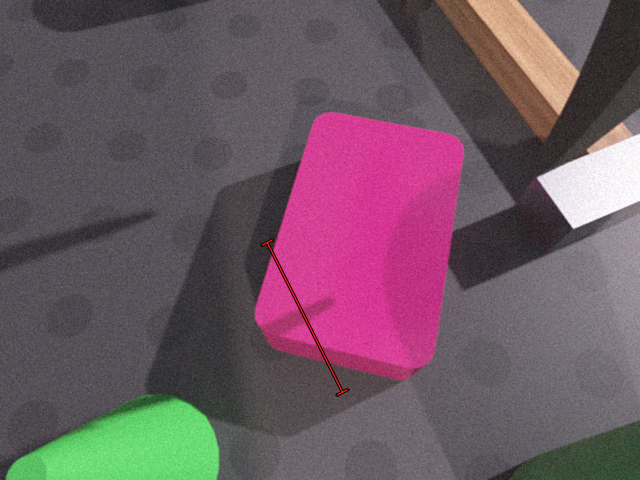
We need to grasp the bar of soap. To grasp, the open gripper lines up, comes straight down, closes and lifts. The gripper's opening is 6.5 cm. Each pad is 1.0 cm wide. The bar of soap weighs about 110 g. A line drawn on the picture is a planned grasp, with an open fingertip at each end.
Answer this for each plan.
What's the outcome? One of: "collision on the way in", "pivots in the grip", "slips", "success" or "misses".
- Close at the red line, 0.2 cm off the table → slips
